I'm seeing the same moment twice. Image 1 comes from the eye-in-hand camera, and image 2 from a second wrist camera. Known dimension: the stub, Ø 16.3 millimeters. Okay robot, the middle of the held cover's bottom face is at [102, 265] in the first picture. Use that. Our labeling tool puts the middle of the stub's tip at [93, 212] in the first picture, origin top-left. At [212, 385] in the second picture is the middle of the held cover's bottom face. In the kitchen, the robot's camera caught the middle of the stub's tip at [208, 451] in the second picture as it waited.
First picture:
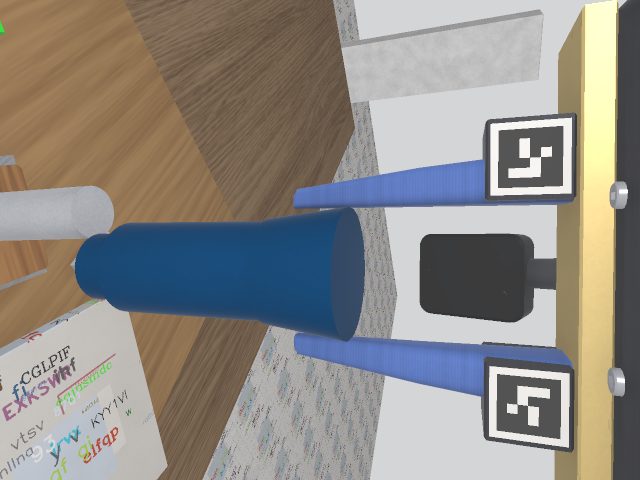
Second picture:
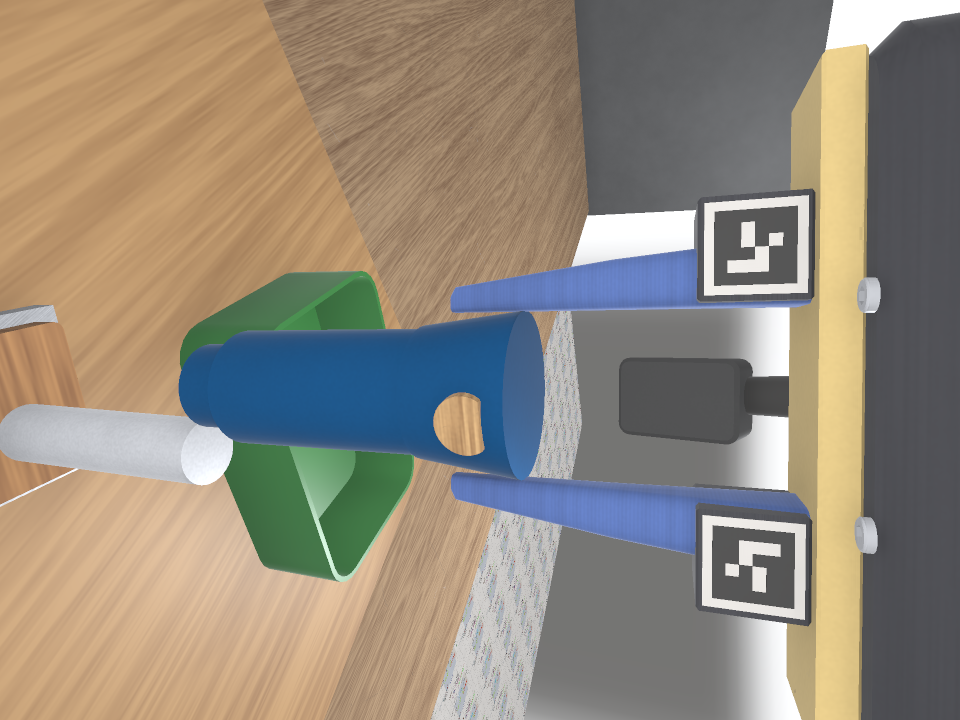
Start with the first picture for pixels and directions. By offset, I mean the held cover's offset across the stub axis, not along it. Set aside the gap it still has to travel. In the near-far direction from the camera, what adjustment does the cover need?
Move it nearer the camera.
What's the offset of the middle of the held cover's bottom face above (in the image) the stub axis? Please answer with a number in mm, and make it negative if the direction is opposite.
-16.7
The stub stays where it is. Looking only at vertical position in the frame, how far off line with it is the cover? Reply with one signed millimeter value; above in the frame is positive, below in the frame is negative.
-16.7 mm
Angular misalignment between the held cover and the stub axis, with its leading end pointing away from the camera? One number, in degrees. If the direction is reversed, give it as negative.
0
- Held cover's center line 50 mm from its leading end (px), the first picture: [245, 270]
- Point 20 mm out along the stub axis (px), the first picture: [146, 209]
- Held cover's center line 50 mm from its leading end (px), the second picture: [394, 390]
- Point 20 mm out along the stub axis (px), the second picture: [274, 459]
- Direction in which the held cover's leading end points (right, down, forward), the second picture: [-0.95, 0.00, 0.32]
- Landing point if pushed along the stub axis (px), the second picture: [206, 384]
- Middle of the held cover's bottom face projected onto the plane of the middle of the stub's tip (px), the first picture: [97, 265]
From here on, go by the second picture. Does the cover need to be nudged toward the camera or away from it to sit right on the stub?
Away from it
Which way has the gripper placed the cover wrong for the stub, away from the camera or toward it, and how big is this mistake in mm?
Toward the camera, 4.0 mm.
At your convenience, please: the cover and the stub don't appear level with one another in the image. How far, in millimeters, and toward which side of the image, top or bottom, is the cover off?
Toward the top, 16.2 mm
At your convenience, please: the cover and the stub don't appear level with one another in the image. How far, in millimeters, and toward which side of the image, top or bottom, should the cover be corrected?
Toward the bottom, 16.2 mm
